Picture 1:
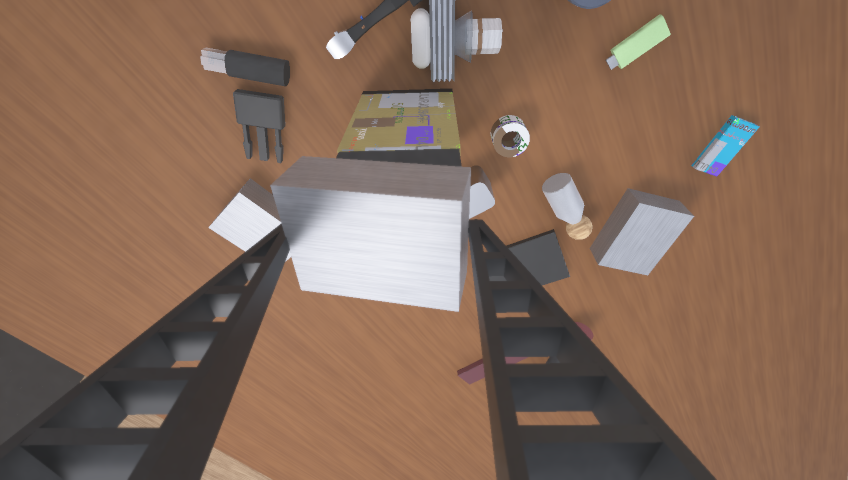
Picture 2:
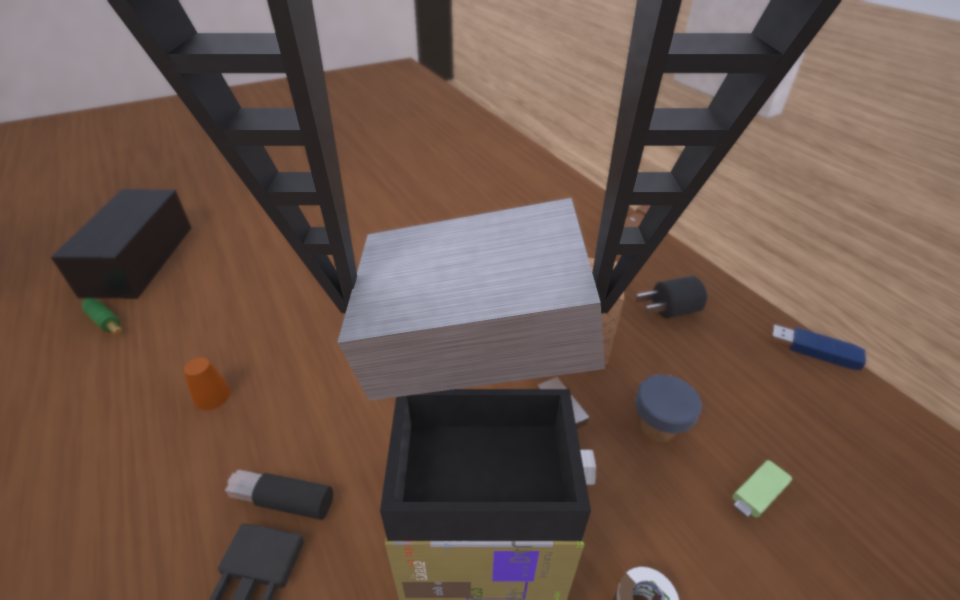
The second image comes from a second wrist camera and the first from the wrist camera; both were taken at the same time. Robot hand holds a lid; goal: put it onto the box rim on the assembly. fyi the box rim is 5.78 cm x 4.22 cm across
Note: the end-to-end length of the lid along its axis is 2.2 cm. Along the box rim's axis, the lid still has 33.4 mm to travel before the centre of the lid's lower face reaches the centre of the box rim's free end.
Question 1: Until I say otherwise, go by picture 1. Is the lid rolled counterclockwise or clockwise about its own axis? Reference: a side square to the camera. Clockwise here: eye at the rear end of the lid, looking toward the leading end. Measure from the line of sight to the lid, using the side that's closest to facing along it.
counterclockwise

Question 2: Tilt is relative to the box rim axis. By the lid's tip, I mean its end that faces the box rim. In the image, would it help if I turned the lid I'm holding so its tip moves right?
No

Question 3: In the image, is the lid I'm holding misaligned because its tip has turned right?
Yes

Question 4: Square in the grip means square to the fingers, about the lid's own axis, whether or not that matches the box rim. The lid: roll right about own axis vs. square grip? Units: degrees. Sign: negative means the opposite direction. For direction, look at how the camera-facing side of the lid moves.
0

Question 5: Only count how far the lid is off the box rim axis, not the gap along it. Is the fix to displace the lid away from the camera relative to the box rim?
Yes

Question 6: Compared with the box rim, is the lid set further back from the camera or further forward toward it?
Further forward
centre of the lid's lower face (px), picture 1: (388, 216)
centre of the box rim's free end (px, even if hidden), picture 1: (399, 208)
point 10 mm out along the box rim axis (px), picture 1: (398, 220)
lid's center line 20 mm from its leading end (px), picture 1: (371, 247)
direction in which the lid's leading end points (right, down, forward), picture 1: [0.22, -0.58, 0.78]
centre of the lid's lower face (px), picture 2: (482, 324)
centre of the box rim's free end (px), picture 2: (484, 443)
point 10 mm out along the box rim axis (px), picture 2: (484, 424)
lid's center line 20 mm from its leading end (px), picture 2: (467, 270)
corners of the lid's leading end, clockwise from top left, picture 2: (390, 290), (577, 259), (605, 369), (369, 401)
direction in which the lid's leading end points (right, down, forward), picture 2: [0.20, 0.74, 0.64]
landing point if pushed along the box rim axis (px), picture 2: (481, 397)
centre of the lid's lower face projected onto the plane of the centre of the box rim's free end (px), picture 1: (395, 175)
